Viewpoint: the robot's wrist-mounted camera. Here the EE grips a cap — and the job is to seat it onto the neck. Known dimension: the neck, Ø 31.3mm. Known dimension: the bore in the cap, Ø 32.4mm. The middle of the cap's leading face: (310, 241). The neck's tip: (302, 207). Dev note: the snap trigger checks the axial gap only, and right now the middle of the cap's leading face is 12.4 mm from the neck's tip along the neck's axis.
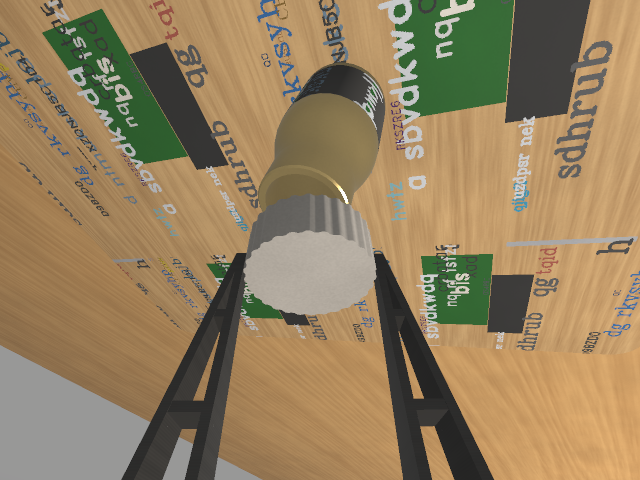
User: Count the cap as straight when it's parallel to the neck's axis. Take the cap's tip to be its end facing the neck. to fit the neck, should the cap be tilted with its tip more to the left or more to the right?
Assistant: right
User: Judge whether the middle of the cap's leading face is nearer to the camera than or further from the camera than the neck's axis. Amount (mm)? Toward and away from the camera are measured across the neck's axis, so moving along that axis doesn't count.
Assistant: 1 mm further
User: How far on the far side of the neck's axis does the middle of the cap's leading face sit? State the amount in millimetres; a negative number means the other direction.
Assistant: 1
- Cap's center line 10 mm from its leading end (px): (310, 266)
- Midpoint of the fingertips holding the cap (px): (310, 258)
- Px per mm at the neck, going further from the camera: 2.3
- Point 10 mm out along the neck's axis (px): (294, 226)
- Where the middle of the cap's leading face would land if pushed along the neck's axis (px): (319, 216)
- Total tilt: 13.3 degrees
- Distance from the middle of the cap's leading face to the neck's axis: 6 mm
